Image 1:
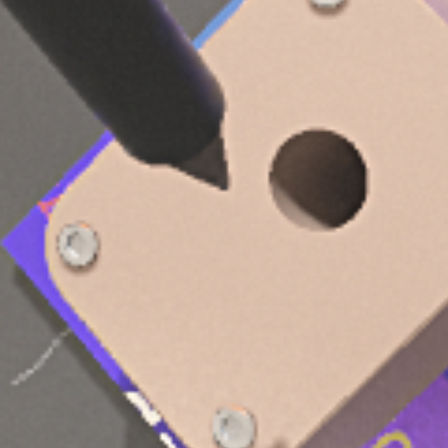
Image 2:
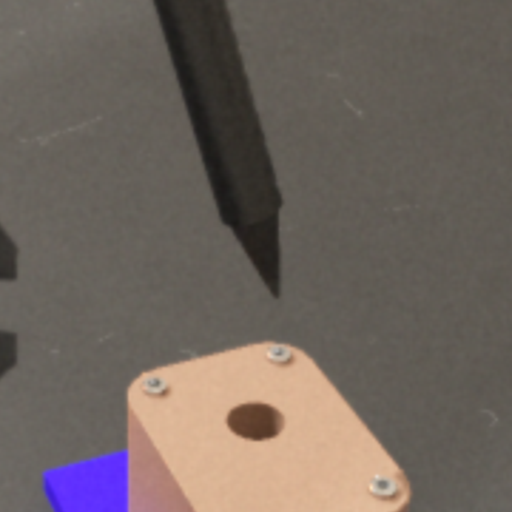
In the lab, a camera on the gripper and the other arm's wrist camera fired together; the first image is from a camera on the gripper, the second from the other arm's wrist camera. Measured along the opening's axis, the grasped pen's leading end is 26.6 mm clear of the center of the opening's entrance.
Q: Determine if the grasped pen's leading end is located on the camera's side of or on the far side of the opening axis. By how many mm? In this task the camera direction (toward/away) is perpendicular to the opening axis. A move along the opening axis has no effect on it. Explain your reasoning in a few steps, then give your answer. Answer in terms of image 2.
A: Image 2: leading end at [277, 297], opening at [255, 421]
Image 1: leading end at [224, 185], opening at [318, 179]
Let g be the gap along the axis, d the offset away from image 2's camera, and s the offset to the right in image 2
s ≈ 1.7 mm
In image 2 it looks 19.9 mm out along the axis: 0.76 g + 0.65 d = 19.9
In image 1 it looks 7.9 mm out along the axis: 0.3 g - 0.87 d - 0.39 s = 7.9
Solving: g = 26.7 mm, d = -0.6 mm
Final answer: 0.6 mm to the camera's side
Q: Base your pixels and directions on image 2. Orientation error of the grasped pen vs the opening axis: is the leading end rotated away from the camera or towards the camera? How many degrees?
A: 7° towards
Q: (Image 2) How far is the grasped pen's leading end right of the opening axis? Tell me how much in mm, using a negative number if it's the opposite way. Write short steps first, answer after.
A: Leading end at [277, 297], opening at [255, 421]
Gap along the axis ≈ 26.6 mm
Pushed straight in, it lands at [265, 424]
Its miss has a component of 10.1 px right
Scale that way ≈ 5.87 px/mm
Offset = 10.1 / 5.87 = 1.7 mm
Final answer: 1.7
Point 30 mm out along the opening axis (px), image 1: [214, 161]
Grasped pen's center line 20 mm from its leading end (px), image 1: [150, 88]
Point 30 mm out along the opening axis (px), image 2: [267, 276]
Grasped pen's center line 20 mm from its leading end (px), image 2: [243, 184]
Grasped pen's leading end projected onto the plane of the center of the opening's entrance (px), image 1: [316, 198]
